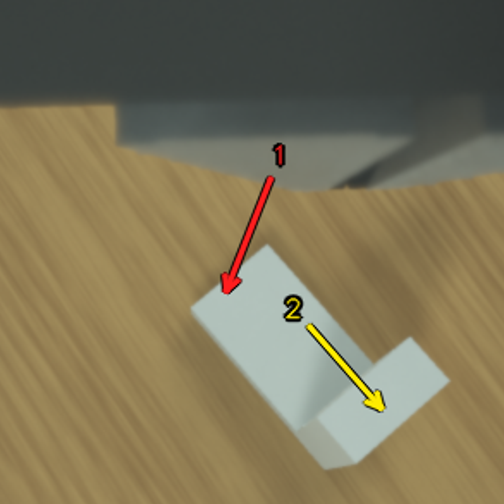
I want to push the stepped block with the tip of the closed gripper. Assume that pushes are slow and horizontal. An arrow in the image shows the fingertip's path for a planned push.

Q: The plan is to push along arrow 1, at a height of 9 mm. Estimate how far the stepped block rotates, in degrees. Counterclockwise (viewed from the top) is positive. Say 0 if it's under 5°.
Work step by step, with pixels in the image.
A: The push goes from (270, 178) to (226, 290).
In the image, it goes mostly down.
The center of mass is at (331, 383). Projected to the push's height, it's at (325, 388).
The push's line passes left of the center of mass.
Pushing down, left of the center of mass, turns it counterclockwise.
Answer: 19
